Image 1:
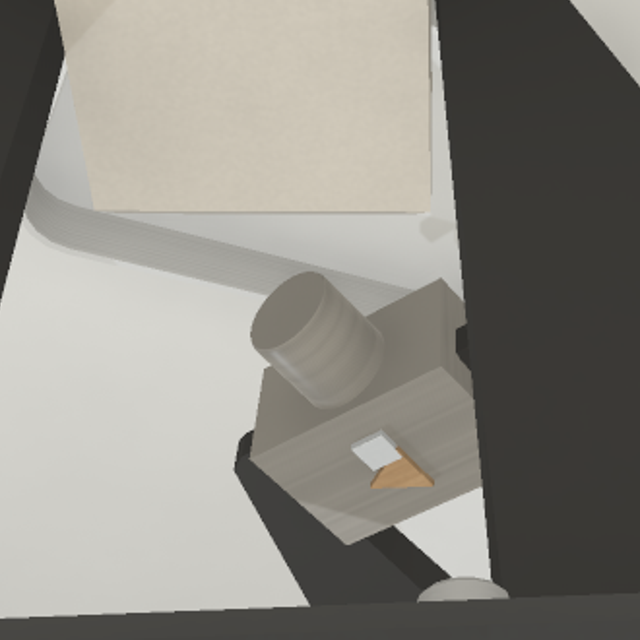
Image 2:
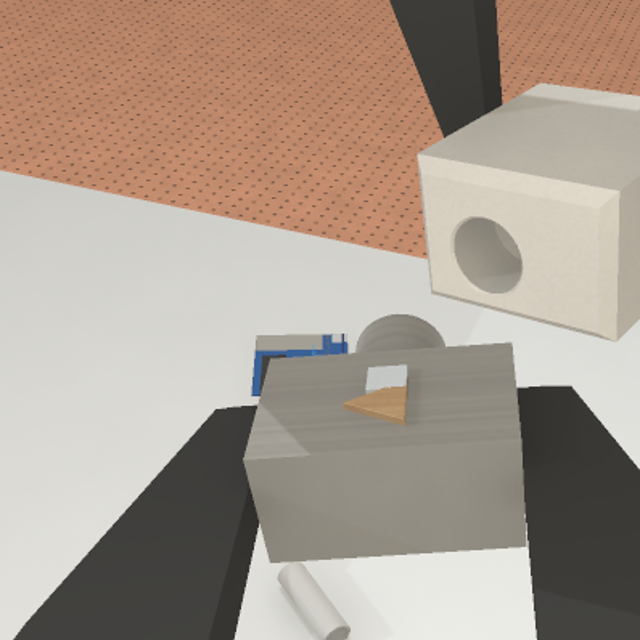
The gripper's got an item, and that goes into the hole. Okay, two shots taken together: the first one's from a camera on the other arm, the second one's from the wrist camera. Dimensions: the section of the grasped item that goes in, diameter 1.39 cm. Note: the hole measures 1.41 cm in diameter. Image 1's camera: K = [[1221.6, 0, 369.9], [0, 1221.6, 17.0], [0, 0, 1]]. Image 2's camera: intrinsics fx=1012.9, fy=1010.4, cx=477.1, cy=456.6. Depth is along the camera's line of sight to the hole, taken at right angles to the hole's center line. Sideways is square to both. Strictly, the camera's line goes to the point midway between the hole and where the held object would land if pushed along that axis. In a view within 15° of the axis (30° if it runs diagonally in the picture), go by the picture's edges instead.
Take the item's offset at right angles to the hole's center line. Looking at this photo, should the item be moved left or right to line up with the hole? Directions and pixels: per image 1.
It should be moved left.
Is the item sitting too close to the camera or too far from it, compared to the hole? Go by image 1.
Too far
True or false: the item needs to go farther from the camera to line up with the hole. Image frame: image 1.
False
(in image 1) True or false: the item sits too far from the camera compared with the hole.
True
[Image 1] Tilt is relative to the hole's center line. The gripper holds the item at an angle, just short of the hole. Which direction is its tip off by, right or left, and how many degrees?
Left, 34 degrees
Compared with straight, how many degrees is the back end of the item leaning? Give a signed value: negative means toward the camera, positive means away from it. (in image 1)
-7°
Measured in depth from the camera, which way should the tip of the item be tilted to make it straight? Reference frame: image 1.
Toward the camera
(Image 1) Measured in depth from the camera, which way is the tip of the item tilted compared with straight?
Away from the camera
